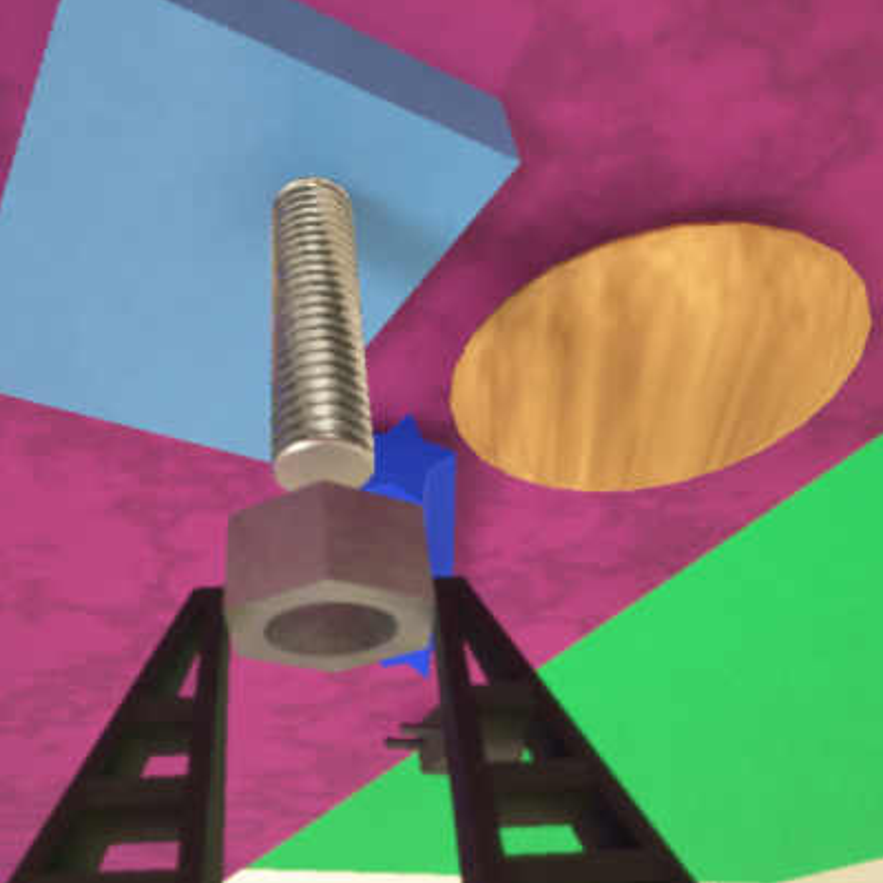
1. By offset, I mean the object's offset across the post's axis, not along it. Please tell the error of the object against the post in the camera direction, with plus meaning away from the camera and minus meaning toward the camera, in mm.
-0.8 mm
